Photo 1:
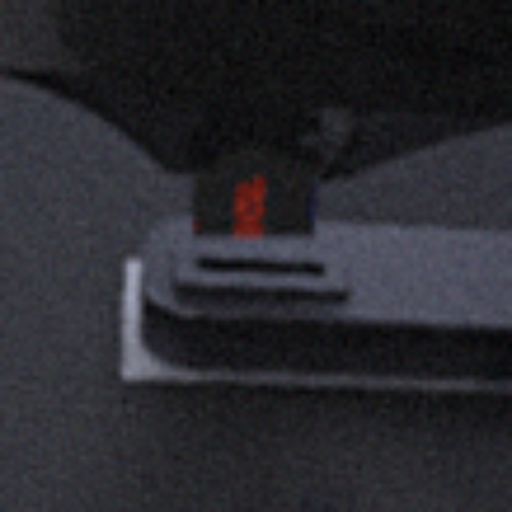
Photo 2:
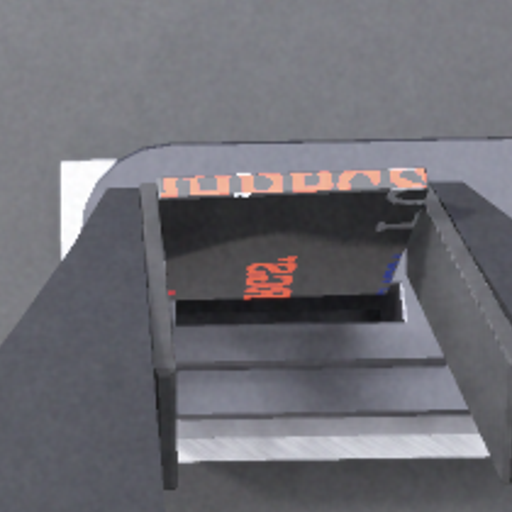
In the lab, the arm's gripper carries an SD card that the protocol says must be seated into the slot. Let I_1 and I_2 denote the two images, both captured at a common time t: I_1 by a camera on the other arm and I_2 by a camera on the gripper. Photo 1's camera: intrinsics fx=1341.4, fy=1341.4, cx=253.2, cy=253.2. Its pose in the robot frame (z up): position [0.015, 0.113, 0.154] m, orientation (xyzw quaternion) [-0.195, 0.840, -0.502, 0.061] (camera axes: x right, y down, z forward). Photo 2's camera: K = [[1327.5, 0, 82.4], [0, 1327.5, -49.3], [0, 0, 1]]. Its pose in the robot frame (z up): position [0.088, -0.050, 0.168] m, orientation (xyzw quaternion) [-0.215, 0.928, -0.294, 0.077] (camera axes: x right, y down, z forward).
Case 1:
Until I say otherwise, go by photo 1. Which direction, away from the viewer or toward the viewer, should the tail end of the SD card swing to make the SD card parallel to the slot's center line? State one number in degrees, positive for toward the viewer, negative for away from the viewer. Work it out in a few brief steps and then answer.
If it were straight, the SD card would be seen about 54° from end-on
It's seen about 57° from end-on
Its tail end leans 57 - 54 = 3° away from the viewer, so its leading end points toward the viewer
Answer: 3
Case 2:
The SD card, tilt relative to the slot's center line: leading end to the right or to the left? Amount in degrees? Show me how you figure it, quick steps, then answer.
Leading end at [252, 235]
20 mm back along its center line: [256, 147]
If it were straight, that would be at [263, 150]
The difference has a component of 7.1 px to the left
At about 5.28 px/mm, that's 7.1 / 5.28 = 1.3 mm
Its tail end leans asin(1.3 / 20) = 4° that way, so its leading end points to the right
Answer: 4° right
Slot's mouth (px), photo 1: [260, 266]
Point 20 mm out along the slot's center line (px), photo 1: [271, 184]
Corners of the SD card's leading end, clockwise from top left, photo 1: [191, 233], [312, 232], [313, 238], [192, 238]
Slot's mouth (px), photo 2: [288, 304]
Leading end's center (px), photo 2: [274, 288]
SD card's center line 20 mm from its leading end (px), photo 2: [284, 227]
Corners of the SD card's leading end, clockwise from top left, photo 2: [165, 282], [383, 275], [386, 294], [166, 301]
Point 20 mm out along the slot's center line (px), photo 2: [312, 258]
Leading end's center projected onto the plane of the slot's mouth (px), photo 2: [267, 304]
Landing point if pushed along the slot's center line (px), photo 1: [248, 265]
